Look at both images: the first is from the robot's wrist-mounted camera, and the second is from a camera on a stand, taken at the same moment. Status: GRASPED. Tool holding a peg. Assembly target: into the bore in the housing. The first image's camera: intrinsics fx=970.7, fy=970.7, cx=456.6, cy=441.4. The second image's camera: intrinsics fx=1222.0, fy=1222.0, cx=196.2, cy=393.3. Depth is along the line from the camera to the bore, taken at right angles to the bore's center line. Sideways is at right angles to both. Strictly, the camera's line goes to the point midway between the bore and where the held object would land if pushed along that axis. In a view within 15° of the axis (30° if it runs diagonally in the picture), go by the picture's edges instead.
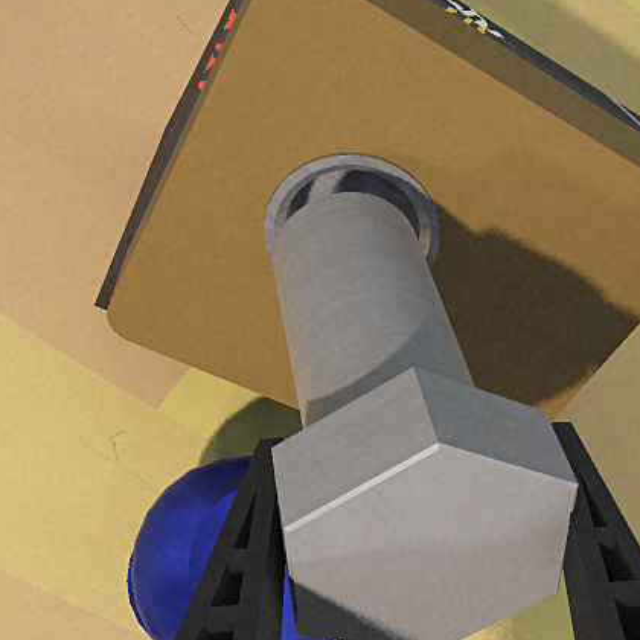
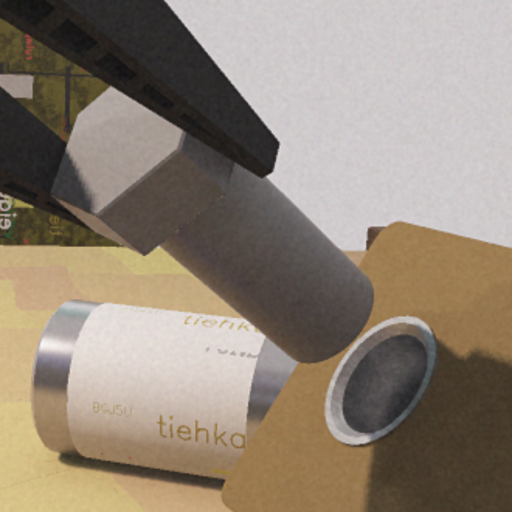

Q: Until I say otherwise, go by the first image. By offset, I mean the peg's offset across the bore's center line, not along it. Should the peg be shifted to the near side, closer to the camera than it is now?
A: No
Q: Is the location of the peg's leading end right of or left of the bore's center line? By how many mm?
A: 1.0 mm left
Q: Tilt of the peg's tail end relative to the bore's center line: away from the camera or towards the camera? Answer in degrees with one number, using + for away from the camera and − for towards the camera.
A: 0
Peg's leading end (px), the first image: [346, 258]
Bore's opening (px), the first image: [352, 236]
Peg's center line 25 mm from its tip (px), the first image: [371, 344]
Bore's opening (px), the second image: [378, 379]
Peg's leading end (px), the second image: [326, 314]
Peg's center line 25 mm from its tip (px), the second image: [262, 256]
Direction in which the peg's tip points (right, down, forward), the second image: [0.63, 0.47, 0.62]
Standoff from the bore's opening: 19.1 mm
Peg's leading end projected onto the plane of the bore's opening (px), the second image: [381, 354]
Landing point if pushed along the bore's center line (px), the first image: [348, 204]
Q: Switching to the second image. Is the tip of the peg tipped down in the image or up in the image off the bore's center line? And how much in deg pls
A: 5 degrees down
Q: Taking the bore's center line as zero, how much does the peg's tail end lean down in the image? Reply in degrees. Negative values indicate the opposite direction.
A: -5
